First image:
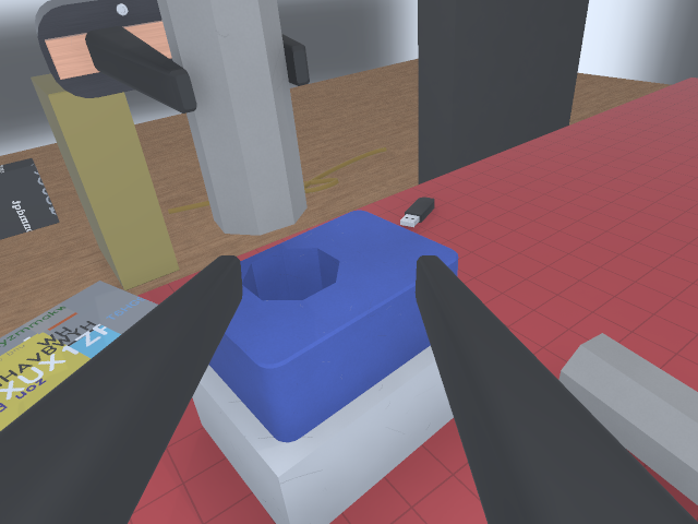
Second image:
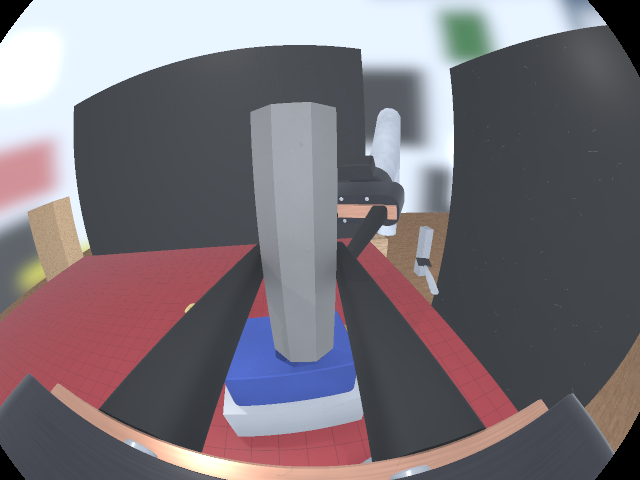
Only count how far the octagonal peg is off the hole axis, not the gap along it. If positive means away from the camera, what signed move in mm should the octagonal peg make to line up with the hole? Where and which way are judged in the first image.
-13.7 mm
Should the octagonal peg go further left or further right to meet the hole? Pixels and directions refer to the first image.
right
